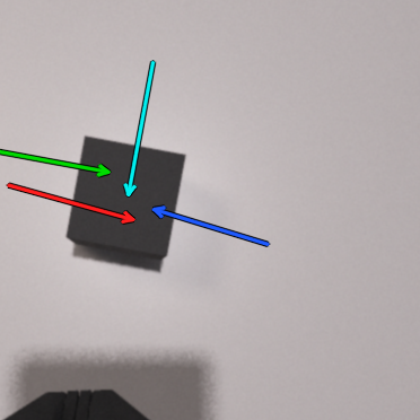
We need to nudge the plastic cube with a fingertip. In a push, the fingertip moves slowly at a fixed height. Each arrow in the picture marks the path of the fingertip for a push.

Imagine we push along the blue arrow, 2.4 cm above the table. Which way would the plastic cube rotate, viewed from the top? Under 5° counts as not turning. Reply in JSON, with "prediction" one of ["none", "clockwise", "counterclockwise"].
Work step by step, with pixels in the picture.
The push goes from (267, 244) to (154, 209).
In the picture, it goes mostly left.
The center of mass is at (126, 203).
The push's line passes through the center of mass.
Pushing left, through the center of mass, slides it with almost no turn.
Answer: {"prediction": "none"}
